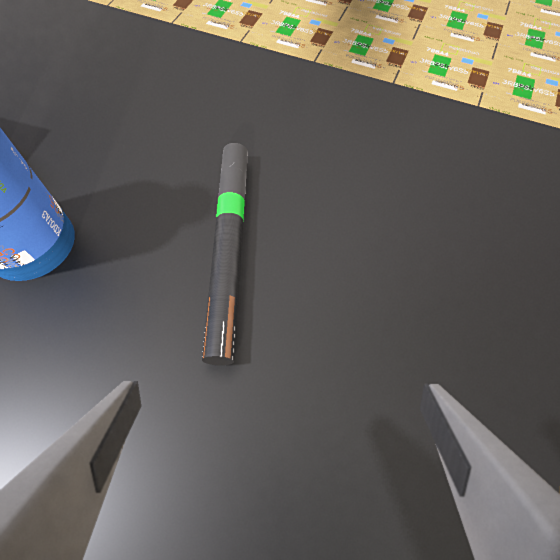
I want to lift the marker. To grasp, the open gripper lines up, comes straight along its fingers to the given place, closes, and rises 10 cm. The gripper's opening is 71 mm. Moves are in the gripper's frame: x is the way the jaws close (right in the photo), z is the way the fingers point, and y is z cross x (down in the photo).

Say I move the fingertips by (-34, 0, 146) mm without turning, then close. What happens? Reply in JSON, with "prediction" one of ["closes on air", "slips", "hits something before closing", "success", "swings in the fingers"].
{"prediction": "success"}

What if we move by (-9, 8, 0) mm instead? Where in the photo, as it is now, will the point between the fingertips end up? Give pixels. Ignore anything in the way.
(244, 420)
